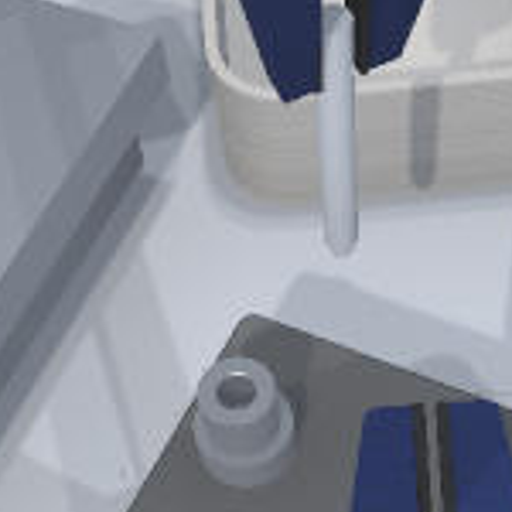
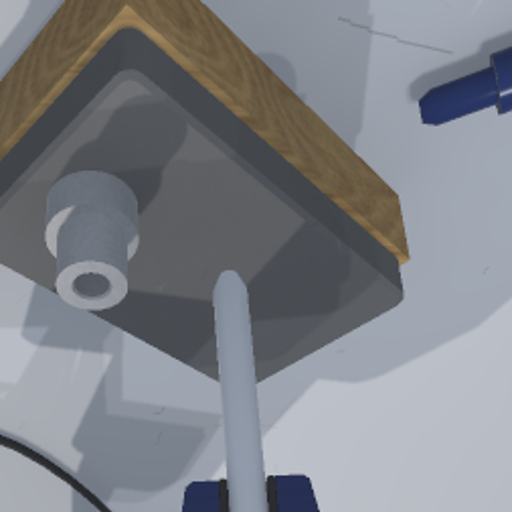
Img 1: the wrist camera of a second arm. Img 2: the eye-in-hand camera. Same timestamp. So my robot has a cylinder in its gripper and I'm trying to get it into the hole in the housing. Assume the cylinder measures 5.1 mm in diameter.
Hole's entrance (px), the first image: [235, 390]
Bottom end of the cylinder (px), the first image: [341, 250]
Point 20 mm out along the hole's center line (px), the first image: [219, 315]
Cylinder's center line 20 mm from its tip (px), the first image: [337, 156]
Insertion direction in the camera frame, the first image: [0.06, 0.42, 0.90]
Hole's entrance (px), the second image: [92, 286]
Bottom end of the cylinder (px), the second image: [228, 276]
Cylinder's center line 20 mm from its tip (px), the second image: [238, 389]
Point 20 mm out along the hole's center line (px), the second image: [91, 388]
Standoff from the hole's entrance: 9.2 mm
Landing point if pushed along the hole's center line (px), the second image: [225, 228]
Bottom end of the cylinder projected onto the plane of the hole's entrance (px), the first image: [343, 287]

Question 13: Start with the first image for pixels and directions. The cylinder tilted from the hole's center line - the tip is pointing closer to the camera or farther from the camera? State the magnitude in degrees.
1° closer

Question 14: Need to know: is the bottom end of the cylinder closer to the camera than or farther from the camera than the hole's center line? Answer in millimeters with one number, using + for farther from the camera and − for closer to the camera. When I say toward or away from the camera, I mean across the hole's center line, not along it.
16.6

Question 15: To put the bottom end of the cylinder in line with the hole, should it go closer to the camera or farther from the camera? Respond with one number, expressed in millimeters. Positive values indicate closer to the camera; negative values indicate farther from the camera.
16.6
